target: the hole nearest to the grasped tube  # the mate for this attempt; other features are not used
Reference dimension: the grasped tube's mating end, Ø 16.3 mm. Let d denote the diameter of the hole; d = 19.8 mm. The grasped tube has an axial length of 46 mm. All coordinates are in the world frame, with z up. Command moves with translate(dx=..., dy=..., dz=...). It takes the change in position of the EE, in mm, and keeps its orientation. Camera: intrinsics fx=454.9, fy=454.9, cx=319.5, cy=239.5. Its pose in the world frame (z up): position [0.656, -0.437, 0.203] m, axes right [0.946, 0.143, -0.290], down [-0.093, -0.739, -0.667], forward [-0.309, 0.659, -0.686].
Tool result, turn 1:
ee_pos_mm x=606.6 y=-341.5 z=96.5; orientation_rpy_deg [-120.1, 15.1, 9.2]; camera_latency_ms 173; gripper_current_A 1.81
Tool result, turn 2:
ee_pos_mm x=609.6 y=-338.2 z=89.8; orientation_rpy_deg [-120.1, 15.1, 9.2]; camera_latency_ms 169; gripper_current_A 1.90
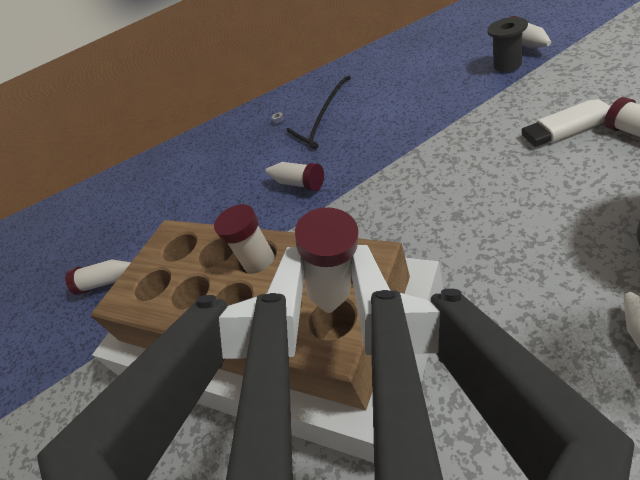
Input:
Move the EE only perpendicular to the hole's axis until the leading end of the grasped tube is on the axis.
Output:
translate(dx=-2.4, dy=2.6, dz=0.0)
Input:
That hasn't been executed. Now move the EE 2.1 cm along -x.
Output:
translate(dx=-21.0, dy=0.0, dz=0.0)
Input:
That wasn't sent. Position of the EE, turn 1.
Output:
x=606.6 y=-341.5 z=96.5
